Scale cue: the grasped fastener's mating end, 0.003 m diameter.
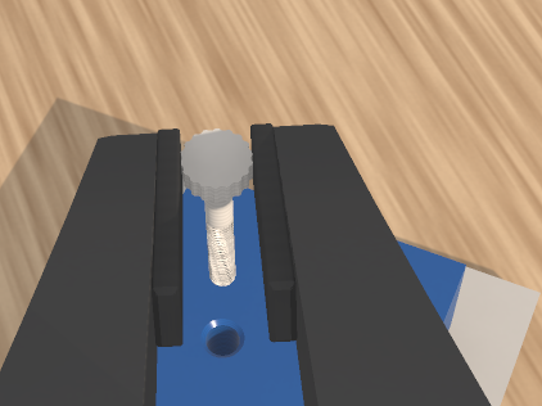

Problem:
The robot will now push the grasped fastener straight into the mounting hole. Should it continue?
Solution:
Yes. It's lined up and straight, so guide it straight in.

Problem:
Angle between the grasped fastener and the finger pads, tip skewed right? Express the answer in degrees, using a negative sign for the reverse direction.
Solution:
0
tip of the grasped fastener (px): [222, 275]
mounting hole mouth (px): [222, 338]
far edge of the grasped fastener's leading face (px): [221, 263]
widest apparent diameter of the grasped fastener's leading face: 27 px
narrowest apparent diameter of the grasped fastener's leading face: 23 px
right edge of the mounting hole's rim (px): [239, 337]
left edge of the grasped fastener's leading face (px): [209, 276]
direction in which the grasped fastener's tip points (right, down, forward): [0.09, 0.56, 0.83]
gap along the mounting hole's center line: 14.7 mm
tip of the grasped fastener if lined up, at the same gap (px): [219, 278]
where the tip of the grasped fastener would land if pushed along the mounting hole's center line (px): [225, 335]
